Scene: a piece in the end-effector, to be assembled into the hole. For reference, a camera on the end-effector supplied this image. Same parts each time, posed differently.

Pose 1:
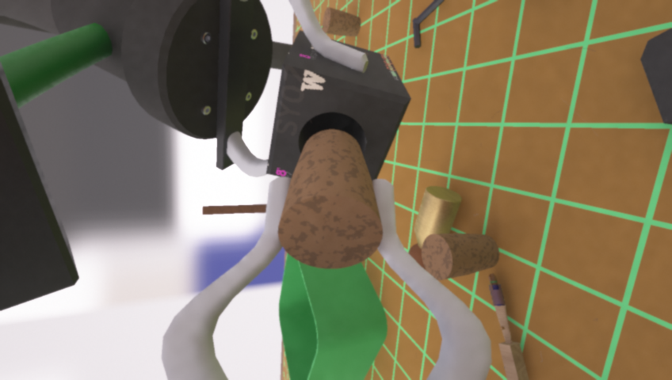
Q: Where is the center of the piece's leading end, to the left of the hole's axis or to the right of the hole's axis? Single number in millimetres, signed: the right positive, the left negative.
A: 0.0
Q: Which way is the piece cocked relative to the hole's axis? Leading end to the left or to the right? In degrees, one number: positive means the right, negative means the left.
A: 0.0
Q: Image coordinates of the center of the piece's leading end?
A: (332, 156)

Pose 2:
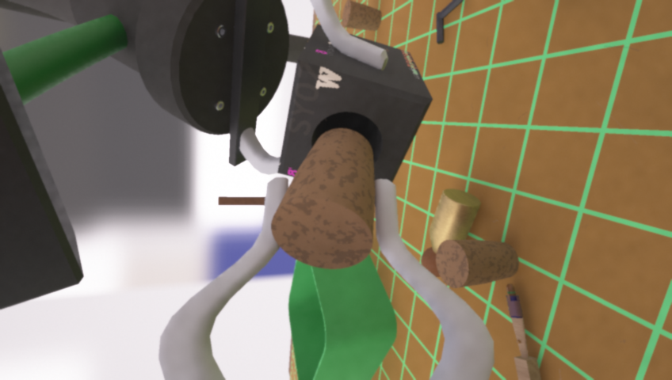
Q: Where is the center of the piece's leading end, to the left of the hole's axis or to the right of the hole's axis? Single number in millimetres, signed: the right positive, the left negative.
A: -1.2
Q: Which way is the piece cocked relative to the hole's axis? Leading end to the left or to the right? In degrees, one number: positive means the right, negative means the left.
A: +6.0
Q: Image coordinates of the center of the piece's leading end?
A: (343, 154)

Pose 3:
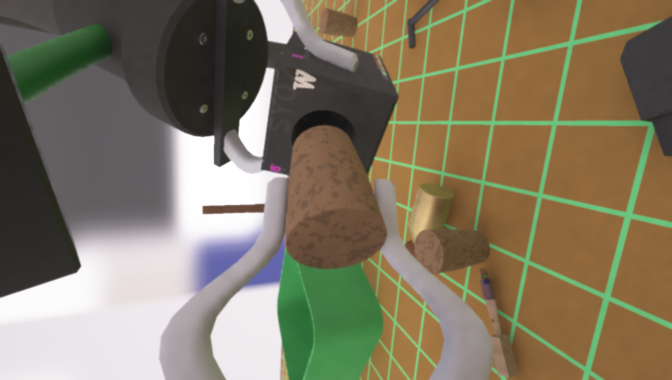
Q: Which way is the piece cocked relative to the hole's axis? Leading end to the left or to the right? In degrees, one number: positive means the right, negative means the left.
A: -8.0
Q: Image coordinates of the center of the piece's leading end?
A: (322, 151)

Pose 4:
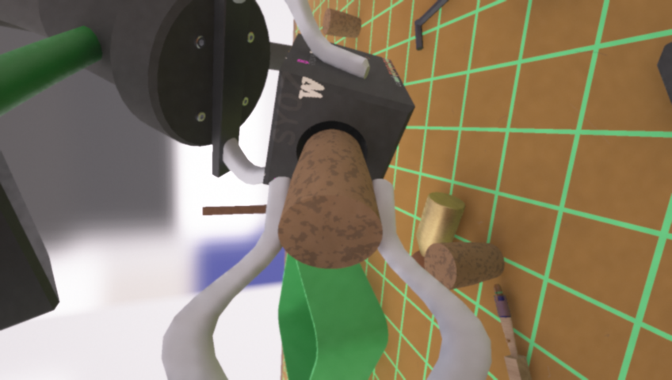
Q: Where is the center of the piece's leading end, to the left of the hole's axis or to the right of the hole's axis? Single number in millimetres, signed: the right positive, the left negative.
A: +0.1
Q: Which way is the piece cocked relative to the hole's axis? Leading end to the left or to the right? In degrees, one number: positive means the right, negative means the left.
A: +0.1
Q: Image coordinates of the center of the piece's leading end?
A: (332, 156)

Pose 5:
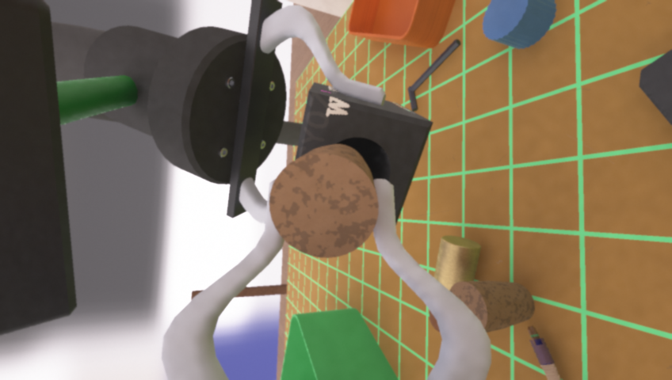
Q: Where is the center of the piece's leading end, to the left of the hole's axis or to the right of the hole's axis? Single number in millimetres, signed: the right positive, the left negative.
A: -7.2
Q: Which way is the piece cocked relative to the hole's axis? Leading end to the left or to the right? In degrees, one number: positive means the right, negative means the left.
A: +6.1
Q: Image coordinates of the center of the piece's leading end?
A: (337, 173)

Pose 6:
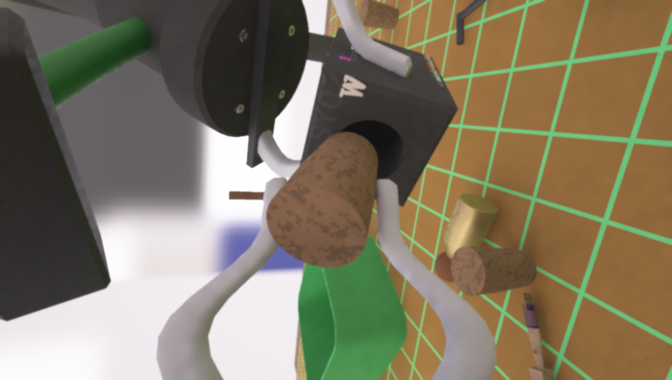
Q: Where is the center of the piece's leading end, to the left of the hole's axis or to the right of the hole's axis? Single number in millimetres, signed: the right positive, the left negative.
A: -7.4
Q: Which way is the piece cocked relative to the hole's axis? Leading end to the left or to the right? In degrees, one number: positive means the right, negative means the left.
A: +9.3
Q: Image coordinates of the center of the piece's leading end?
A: (348, 159)

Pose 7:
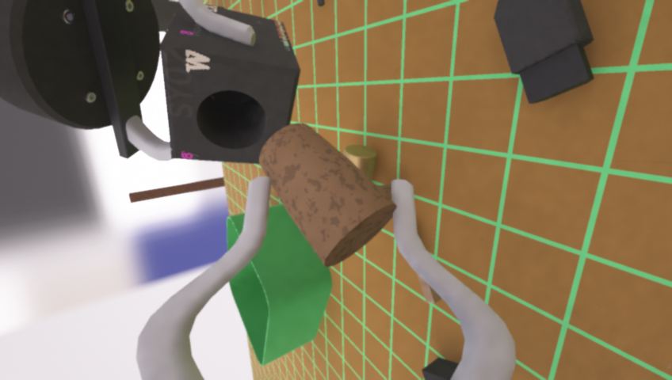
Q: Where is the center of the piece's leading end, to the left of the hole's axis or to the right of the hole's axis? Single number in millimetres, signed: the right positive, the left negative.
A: +19.5
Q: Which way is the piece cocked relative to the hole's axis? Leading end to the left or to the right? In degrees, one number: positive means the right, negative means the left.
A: -26.0
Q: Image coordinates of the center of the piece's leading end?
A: (287, 148)

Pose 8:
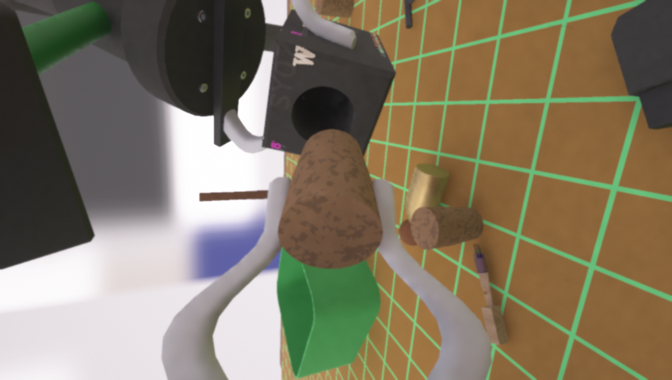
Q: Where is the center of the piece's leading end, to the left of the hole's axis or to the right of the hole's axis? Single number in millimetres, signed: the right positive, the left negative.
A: +3.9
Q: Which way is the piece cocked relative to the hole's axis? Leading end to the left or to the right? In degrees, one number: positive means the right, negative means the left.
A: +0.9
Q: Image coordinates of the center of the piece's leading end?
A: (332, 156)
